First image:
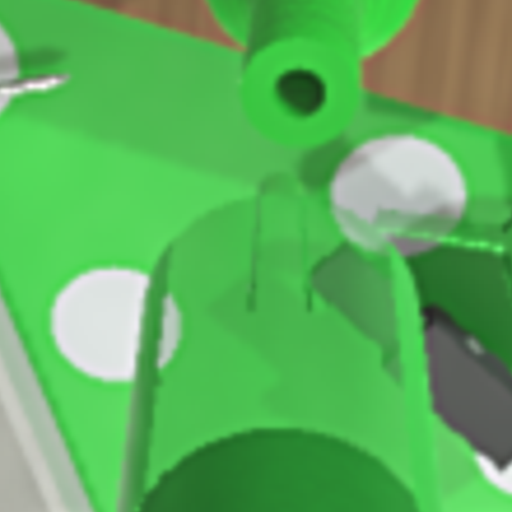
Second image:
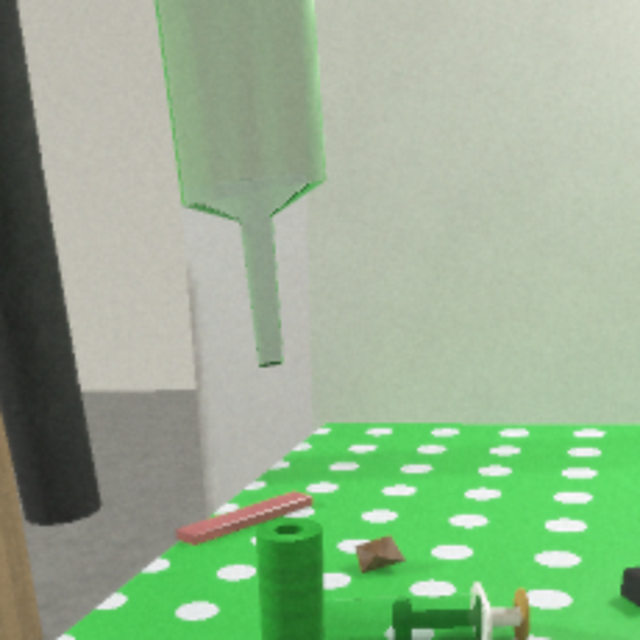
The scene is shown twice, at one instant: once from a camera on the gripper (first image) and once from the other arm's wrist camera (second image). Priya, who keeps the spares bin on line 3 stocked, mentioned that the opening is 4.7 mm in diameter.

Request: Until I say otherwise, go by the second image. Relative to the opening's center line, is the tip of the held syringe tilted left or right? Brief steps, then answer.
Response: Tip at (271, 364)
30 mm back along its center line: (245, 115)
If it were straight, that would be at (260, 113)
The difference has a component of 15.0 px left
At about 8.16 px/mm, that's 15.0 / 8.16 = 1.8 mm
Its back end leans asin(1.8 / 30) = 3° that way, so its tip points right
Answer: right

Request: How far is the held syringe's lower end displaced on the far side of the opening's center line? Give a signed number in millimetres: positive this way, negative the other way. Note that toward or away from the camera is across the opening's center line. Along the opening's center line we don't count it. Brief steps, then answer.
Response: The second image: tip at (271, 364), opening at (289, 529)
The first image: tip at (280, 193), opening at (299, 93)
Let g be the gap along the axis, d the offset away from the second image's camera, and s the offset to the right in the second image
s ≈ -1.6 mm
In the second image it looks 22.9 mm out along the axis: 0.94 g + 0.33 d = 22.9
In the first image it looks -0.8 mm across the axis (right is positive): 0.8 d - 0.61 s = -0.8
Solving: g = 25.1 mm, d = -2.2 mm
Answer: -2.2

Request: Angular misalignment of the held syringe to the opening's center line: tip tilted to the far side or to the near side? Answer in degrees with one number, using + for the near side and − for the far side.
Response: 0
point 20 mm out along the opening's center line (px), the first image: (290, 196)
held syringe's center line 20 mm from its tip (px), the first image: (280, 312)
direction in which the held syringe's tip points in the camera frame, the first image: [0.00, -0.40, 0.92]
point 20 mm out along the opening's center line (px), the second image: (284, 396)
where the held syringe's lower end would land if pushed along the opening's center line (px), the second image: (278, 534)
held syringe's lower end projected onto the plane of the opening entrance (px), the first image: (293, 64)

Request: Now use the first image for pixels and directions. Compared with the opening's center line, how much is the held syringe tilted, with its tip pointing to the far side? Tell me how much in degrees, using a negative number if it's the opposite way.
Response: 3

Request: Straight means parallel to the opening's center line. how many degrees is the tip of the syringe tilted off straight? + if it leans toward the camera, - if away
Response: -3°
